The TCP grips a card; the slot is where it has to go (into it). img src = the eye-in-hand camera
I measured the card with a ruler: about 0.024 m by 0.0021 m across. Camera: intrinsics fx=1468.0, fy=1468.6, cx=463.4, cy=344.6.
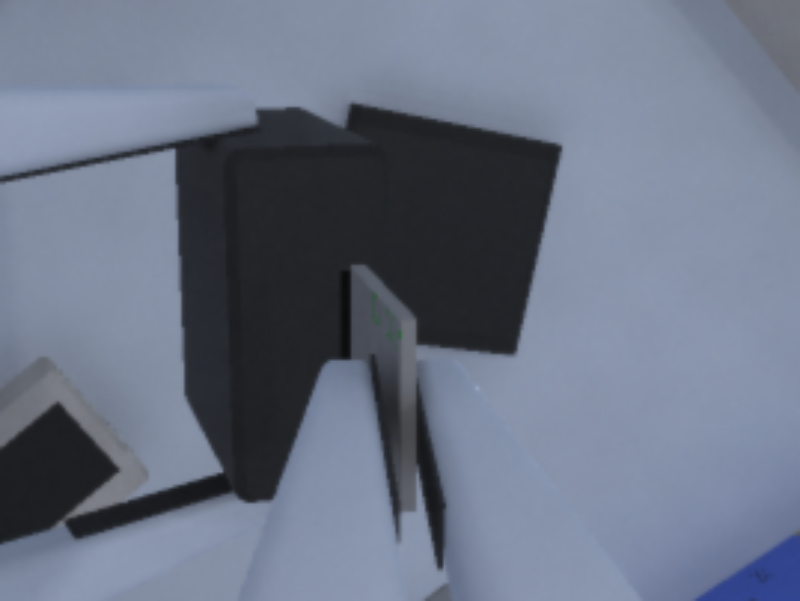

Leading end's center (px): (358, 349)
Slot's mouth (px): (349, 349)
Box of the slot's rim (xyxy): [340, 269, 359, 426]
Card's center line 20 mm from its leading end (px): (387, 389)
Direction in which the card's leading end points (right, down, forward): [-0.25, -0.25, 0.93]
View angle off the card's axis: 18°
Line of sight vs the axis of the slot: 21°
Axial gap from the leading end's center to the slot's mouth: 1.93 cm
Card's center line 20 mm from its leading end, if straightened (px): (399, 390)
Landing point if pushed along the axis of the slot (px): (325, 316)
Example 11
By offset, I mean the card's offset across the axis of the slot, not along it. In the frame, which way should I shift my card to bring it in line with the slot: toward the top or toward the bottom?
bottom
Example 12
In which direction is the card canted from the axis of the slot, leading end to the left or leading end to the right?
Right
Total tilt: 4°
